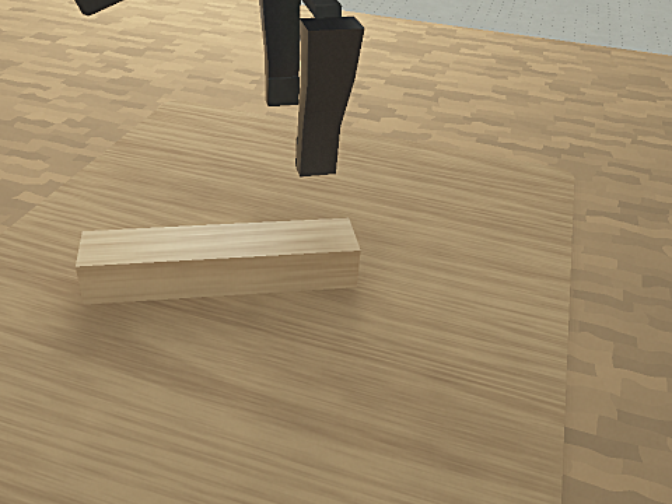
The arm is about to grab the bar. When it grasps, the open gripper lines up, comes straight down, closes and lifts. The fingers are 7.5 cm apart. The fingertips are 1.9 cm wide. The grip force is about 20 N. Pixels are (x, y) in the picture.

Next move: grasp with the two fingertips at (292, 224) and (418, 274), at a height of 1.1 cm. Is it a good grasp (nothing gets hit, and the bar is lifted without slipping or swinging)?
No.
